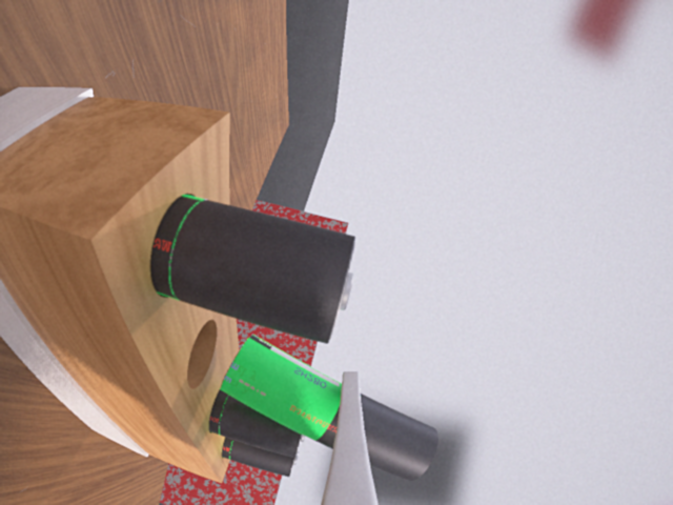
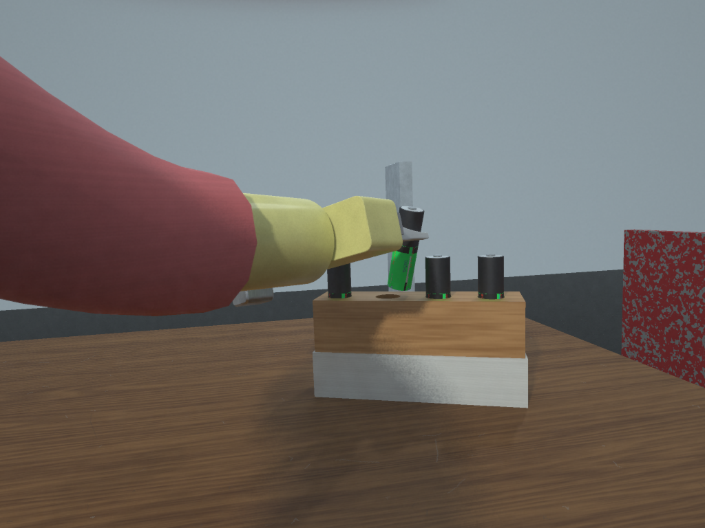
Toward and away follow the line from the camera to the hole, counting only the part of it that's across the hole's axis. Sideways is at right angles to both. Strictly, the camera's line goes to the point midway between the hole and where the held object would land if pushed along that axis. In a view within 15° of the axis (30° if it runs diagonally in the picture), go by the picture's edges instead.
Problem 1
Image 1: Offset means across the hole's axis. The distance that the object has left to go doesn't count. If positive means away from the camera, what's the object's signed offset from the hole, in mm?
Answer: +10.8 mm
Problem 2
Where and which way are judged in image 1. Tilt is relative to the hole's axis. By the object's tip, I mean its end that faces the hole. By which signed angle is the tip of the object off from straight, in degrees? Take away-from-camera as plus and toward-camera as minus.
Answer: -7°
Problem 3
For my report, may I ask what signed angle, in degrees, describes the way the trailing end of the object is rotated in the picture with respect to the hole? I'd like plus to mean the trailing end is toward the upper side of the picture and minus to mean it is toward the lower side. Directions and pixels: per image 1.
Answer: -14°
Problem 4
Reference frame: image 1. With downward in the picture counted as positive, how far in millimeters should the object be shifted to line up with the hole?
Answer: +1.2 mm
